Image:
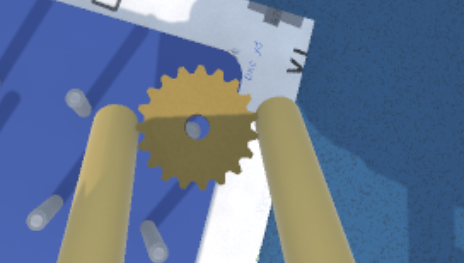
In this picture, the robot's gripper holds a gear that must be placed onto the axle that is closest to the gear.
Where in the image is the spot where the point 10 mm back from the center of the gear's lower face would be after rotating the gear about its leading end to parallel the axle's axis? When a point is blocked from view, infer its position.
(203, 126)
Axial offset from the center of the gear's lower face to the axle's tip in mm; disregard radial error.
Hard to tell when looking along the axis: about 15 to 35 mm. A look from the side would help.
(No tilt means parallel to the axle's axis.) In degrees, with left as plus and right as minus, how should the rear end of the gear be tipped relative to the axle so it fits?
-9.1°
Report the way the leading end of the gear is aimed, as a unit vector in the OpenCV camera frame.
[0.03, 0.17, 0.99]
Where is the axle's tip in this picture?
(191, 131)
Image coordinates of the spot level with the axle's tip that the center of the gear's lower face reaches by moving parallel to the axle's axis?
(189, 129)
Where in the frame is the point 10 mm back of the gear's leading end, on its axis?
(197, 126)
